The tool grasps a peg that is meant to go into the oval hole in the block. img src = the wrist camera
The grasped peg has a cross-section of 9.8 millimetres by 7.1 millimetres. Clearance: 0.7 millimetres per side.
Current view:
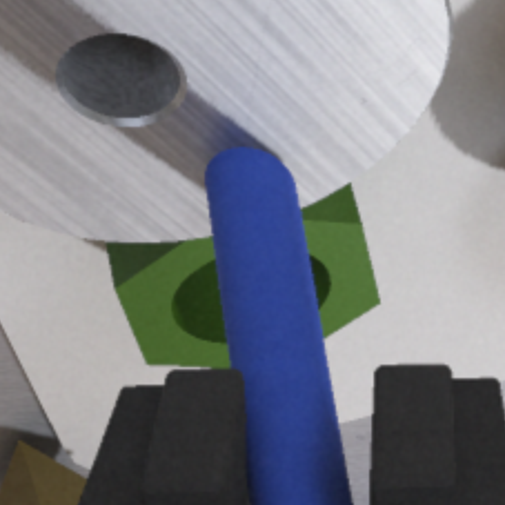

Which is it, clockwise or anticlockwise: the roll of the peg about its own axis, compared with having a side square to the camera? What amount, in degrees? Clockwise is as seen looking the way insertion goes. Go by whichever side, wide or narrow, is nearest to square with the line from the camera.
24° anticlockwise
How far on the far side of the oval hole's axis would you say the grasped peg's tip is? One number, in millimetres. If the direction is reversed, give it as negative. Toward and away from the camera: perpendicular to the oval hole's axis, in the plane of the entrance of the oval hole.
15.7
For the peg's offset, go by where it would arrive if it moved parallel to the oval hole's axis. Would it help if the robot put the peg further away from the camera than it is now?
No
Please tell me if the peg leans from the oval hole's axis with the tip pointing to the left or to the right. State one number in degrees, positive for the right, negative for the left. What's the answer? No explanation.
3
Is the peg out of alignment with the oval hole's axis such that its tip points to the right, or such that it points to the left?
Right
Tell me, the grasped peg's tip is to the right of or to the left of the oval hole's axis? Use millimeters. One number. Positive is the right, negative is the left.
8.4
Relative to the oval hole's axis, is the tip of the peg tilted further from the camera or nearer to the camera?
Further
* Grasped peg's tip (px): (250, 185)
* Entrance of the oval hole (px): (122, 81)
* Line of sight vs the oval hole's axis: 49°
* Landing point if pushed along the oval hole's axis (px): (249, 178)
